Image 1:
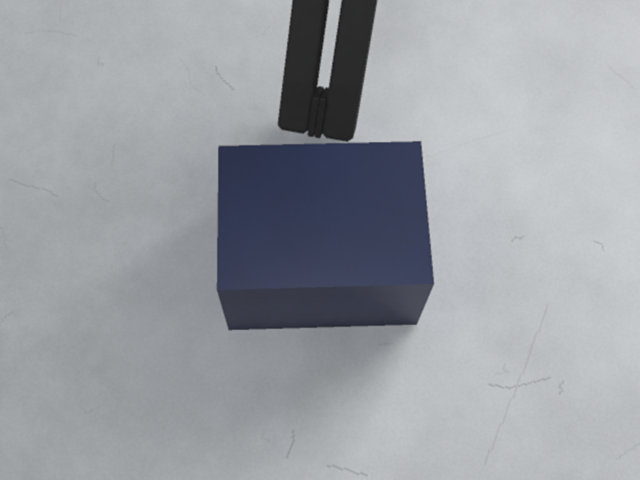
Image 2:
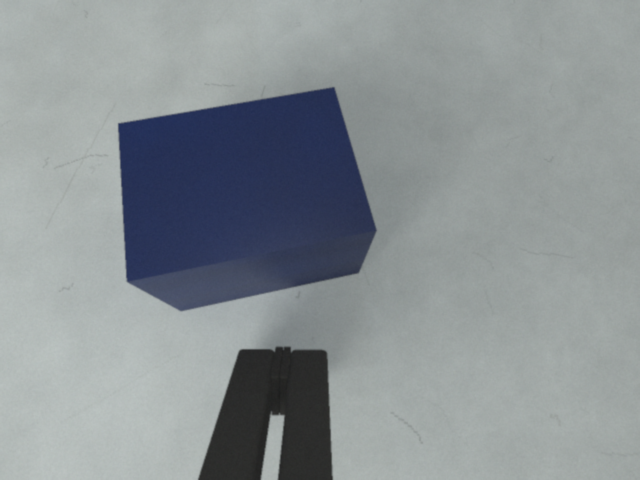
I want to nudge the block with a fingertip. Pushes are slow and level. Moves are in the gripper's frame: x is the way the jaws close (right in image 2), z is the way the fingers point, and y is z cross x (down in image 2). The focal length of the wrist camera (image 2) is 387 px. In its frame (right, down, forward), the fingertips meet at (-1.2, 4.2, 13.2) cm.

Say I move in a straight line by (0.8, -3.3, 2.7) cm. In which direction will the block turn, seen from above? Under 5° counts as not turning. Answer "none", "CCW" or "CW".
CCW

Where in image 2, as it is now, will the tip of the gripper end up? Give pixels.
(310, 244)
